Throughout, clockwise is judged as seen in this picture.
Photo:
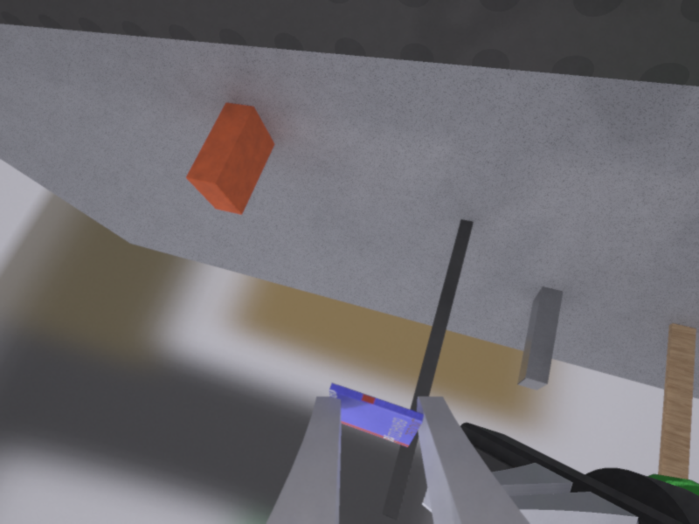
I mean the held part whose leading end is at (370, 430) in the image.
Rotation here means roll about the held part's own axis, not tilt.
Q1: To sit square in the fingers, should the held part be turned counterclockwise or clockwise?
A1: Counterclockwise
